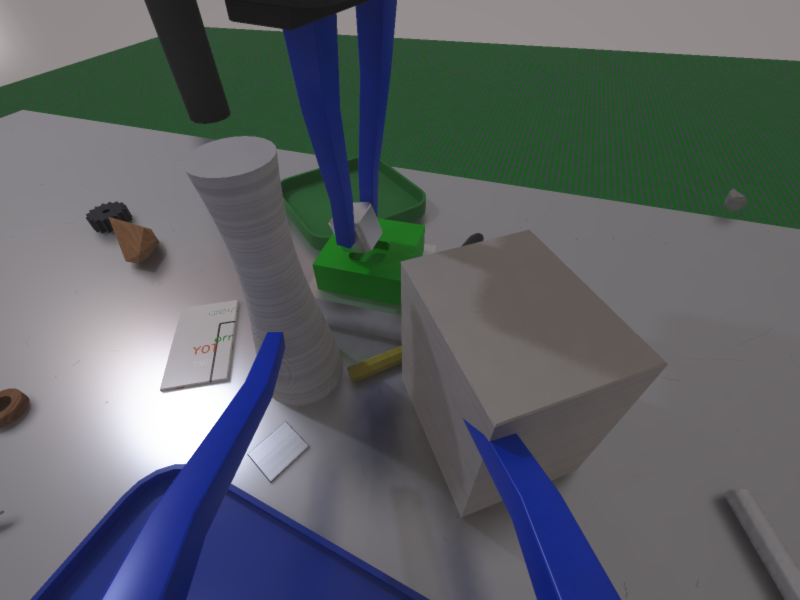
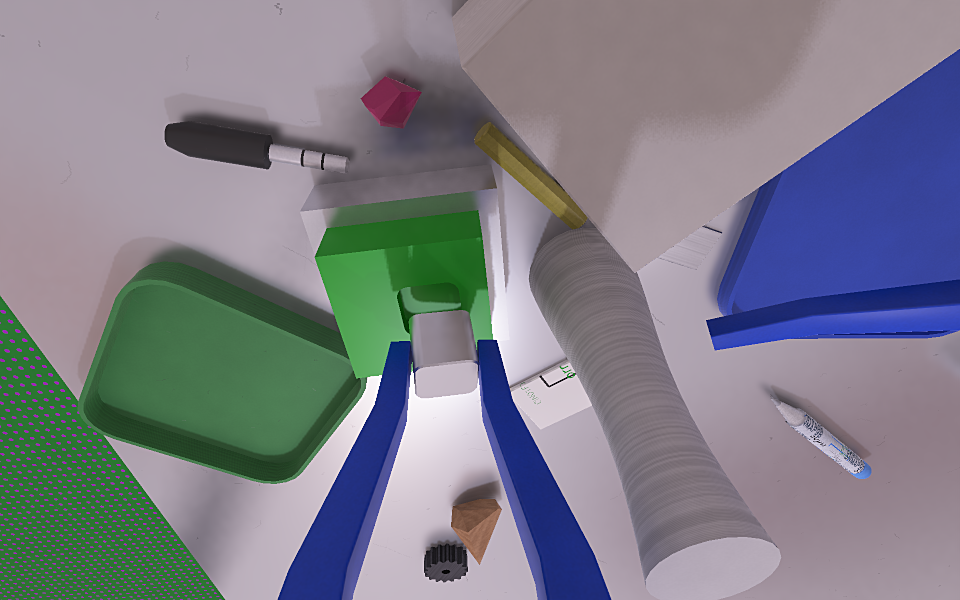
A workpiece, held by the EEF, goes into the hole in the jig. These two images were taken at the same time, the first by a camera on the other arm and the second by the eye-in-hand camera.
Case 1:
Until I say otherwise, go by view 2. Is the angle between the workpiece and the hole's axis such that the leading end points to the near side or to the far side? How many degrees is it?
Near side, 15°

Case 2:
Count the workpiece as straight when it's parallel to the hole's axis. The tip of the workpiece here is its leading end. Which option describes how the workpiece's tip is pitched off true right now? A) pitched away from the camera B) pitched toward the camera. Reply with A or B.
B

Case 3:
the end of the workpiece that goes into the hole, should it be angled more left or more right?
right

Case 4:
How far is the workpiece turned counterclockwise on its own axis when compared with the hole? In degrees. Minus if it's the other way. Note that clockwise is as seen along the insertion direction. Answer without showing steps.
-7

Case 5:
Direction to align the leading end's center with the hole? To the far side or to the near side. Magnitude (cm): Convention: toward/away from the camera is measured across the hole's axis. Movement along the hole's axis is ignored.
Near side, 0.23 cm

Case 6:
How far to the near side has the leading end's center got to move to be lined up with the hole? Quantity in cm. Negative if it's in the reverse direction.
0.23

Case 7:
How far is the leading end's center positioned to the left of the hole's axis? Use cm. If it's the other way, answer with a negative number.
-0.33
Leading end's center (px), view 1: x=362, y=241
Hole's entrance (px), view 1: x=369, y=250
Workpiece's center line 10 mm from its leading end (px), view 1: x=356, y=228
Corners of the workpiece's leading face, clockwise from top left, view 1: x=356, y=230, x=383, y=231, x=369, y=253, x=341, y=252
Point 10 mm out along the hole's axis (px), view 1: x=368, y=237
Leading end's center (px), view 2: x=439, y=329
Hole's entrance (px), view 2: x=431, y=310
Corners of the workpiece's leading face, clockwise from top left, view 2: x=409, y=314, x=468, y=309, x=466, y=342, x=412, y=348
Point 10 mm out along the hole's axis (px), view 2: x=430, y=326
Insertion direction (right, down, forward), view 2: [-0.07, -0.58, 0.81]
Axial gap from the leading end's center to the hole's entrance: 0.87 cm
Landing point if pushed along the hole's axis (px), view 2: x=439, y=315
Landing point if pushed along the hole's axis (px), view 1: x=363, y=252
